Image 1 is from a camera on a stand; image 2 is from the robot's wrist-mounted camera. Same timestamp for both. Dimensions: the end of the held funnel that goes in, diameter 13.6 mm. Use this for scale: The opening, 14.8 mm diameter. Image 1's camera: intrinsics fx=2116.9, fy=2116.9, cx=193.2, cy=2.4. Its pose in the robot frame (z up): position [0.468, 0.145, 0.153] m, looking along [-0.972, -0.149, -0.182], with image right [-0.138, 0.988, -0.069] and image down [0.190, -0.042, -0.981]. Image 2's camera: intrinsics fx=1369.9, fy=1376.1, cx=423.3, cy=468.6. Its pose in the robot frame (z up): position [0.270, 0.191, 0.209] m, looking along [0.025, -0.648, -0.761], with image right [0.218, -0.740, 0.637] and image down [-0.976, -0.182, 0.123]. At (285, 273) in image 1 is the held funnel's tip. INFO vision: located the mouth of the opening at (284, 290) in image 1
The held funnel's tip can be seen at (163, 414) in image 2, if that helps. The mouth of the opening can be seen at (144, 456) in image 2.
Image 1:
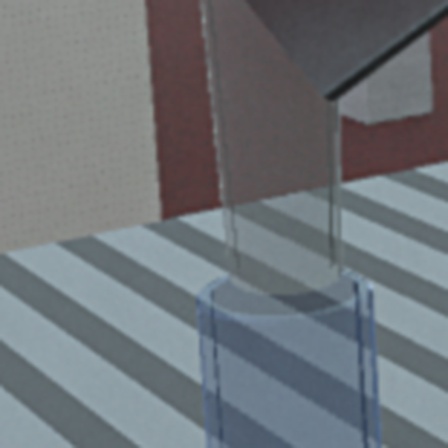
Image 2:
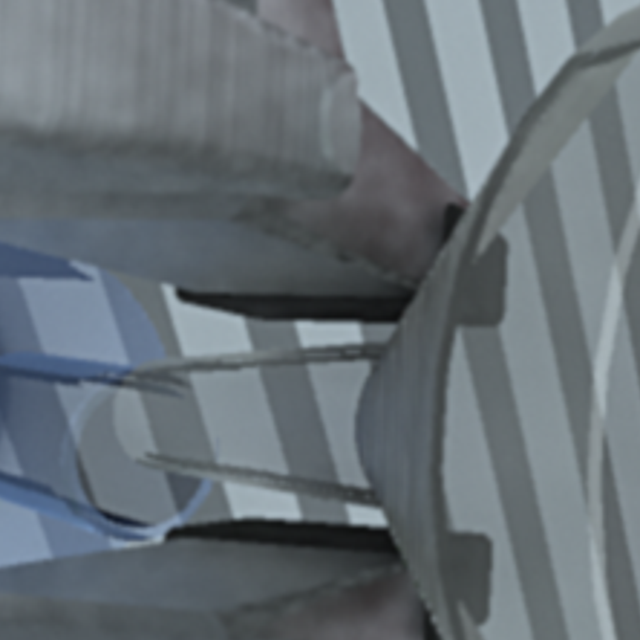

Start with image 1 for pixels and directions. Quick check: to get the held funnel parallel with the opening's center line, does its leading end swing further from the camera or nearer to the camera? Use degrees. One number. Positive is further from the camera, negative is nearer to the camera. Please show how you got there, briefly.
If it were straight, the held funnel would be seen about 72° from end-on
It's seen about 68° from end-on
Its tail end leans 72 - 68 = 4° nearer to the camera, so its leading end points further from the camera
So: -4
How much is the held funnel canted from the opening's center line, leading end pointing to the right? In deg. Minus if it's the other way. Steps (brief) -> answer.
Leading end at (285, 273)
20 mm back along its center line: (273, 75)
If it were straight, that would be at (273, 71)
The difference has a component of 0.3 px to the right
At about 10.56 px/mm, that's 0.3 / 10.56 = 0.0 mm
Its tail end leans asin(0.0 / 20) = 0° that way
So: 0
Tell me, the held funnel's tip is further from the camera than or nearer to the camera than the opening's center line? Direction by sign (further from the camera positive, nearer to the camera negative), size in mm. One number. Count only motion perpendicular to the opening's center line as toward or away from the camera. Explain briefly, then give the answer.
Image 1: leading end at (285, 273), opening at (284, 290)
Image 2: leading end at (163, 414), opening at (144, 456)
Let g be the gap along the axis, d the offset away from image 1's camera, and s the offset to the right in image 1
s ≈ 0.3 mm
In image 1 it looks 1.7 mm out along the axis: 0.95 g + 0.32 d = 1.7
In image 2 it looks -4.4 mm across the axis (down is positive): 0.99 d + 0.14 s = -4.4
Solving: g = 3.3 mm, d = -4.5 mm
So: -4.5
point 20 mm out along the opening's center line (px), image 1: (271, 94)
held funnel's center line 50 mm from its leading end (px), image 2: (513, 431)
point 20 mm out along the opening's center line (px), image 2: (251, 481)
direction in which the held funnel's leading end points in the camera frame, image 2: [-0.64, -0.05, 0.76]
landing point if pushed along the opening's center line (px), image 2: (147, 411)
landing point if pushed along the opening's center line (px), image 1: (287, 305)
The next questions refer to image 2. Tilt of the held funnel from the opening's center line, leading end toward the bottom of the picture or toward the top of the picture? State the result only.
down
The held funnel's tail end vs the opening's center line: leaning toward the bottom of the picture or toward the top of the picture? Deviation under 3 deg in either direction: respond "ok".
up
